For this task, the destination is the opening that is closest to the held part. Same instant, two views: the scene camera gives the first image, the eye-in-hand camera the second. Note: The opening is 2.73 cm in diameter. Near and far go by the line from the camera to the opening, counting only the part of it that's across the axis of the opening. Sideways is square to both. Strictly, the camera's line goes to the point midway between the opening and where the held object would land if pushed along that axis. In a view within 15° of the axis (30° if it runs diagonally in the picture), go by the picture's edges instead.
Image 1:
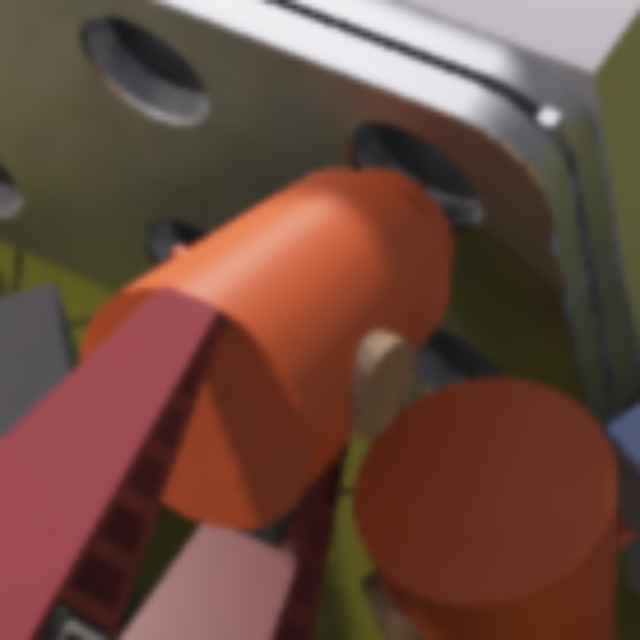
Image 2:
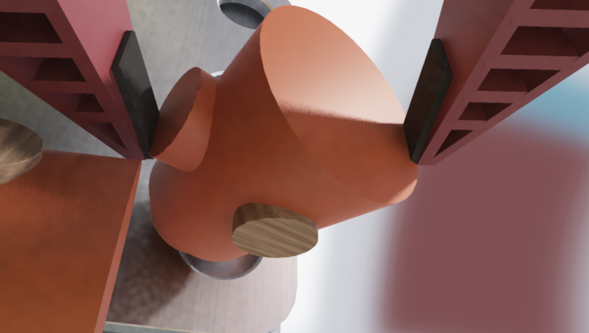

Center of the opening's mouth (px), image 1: (412, 177)
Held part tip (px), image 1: (396, 229)
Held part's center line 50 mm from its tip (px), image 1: (241, 367)
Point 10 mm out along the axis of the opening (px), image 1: (383, 217)
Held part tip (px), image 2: (189, 213)
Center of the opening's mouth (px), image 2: (222, 234)
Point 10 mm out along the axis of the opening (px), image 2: (230, 219)
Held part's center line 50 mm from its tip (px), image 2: (303, 131)
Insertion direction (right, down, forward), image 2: [-0.37, 0.55, 0.75]
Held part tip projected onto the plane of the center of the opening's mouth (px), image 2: (186, 220)
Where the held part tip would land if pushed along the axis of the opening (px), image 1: (409, 211)
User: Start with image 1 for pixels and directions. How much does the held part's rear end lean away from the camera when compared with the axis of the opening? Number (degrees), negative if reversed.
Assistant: -18.0
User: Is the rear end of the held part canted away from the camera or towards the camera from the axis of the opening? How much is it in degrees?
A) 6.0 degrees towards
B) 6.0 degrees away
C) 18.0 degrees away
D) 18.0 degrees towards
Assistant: D
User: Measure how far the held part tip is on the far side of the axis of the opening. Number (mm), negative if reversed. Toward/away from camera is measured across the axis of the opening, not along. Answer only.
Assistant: +11
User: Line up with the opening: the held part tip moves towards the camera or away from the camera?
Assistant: Towards
